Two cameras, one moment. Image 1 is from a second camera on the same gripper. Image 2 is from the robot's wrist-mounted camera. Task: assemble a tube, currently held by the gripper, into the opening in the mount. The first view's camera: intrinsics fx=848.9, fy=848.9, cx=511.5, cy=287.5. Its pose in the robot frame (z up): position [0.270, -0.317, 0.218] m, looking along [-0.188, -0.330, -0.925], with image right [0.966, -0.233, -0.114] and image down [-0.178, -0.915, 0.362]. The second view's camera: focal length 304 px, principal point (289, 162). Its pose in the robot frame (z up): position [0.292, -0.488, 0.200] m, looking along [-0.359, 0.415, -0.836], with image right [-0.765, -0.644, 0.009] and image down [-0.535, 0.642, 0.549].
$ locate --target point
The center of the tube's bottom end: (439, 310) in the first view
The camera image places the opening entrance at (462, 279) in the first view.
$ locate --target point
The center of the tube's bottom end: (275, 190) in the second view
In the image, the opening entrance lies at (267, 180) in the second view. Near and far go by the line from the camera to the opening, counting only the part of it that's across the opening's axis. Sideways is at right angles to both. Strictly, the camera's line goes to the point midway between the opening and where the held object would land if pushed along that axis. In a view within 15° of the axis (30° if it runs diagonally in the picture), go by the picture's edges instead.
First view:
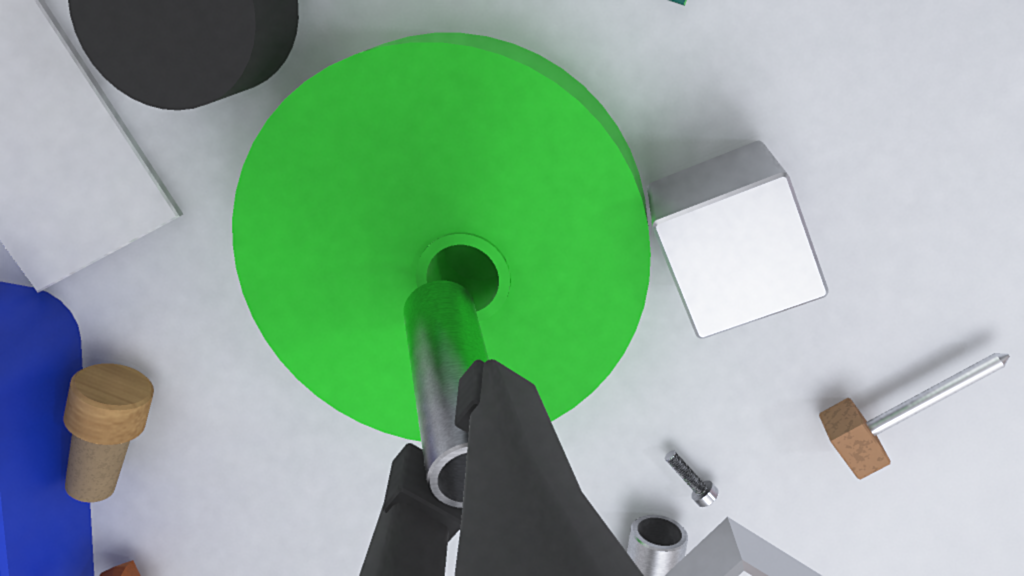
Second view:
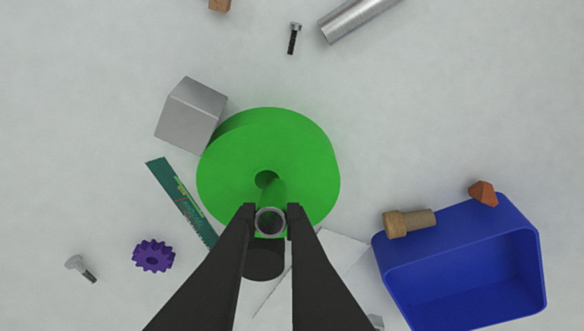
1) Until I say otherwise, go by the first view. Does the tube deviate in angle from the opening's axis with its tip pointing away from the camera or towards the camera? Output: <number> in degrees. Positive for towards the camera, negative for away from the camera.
4

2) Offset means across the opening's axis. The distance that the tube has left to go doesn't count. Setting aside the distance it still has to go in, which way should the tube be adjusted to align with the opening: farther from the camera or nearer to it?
Nearer

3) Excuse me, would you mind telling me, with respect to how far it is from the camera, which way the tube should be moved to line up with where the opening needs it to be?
Nearer the camera
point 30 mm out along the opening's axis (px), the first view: (438, 329)
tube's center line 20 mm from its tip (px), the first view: (449, 362)
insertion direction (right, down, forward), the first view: [0.11, -0.36, 0.93]
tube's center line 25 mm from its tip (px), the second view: (273, 202)
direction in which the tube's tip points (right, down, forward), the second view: [0.00, -0.21, 0.98]
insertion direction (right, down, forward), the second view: [-0.01, -0.55, 0.84]
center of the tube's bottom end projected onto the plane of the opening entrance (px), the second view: (275, 181)
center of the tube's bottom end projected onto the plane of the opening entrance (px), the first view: (446, 294)
